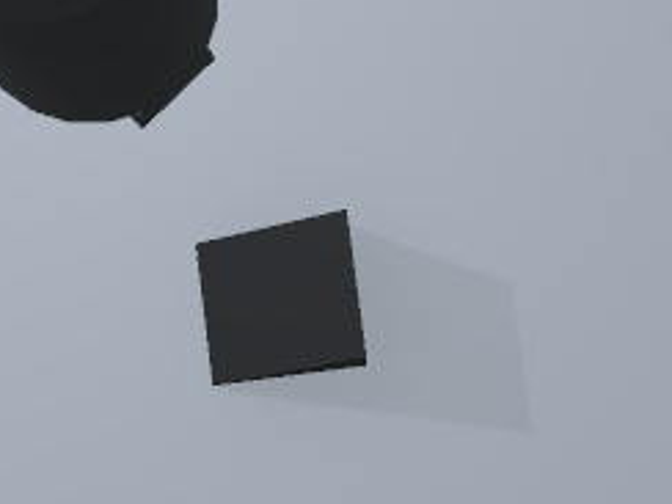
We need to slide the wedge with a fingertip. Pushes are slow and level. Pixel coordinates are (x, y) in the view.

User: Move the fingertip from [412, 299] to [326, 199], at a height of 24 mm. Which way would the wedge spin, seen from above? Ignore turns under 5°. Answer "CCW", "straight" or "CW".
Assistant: CCW
